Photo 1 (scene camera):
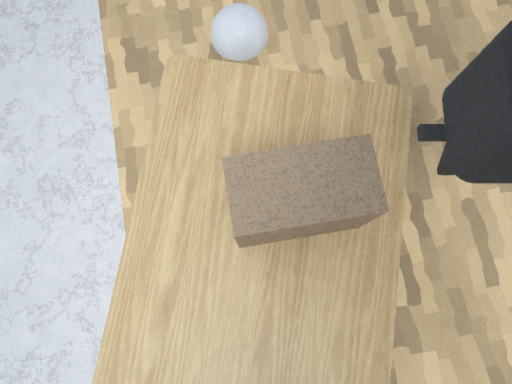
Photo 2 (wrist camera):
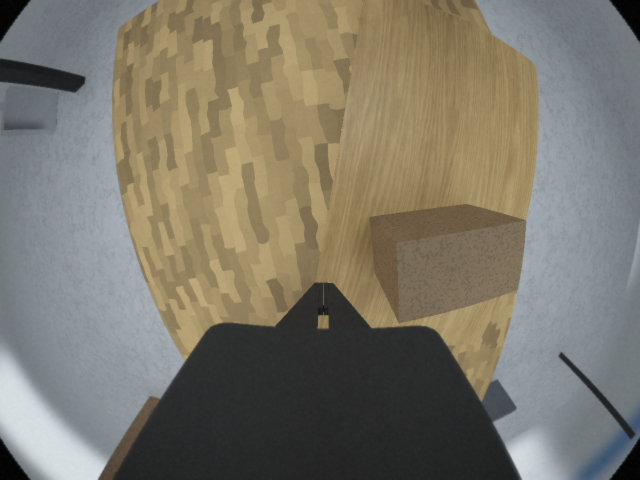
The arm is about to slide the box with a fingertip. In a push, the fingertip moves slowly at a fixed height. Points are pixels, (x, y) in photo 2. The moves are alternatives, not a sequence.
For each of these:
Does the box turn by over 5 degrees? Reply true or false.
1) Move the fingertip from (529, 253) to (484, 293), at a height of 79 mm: true
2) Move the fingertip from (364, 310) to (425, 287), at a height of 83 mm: false
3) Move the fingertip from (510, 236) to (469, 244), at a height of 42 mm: false
